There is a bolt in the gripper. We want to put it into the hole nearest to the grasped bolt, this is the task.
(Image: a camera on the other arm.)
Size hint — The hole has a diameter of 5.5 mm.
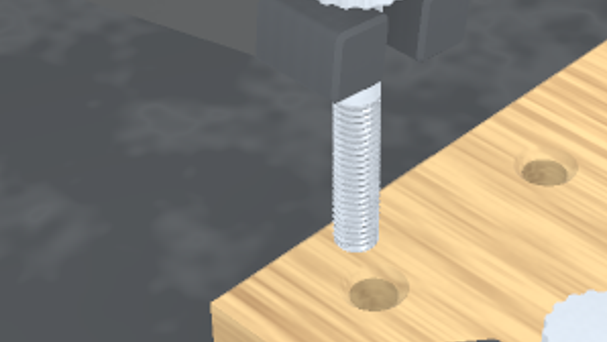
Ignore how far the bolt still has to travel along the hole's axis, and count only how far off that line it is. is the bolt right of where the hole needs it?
no
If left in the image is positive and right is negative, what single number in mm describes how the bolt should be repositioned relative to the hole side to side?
-2 mm
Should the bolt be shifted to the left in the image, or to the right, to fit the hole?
It should be shifted to the right.
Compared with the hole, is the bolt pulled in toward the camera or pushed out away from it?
Pushed out
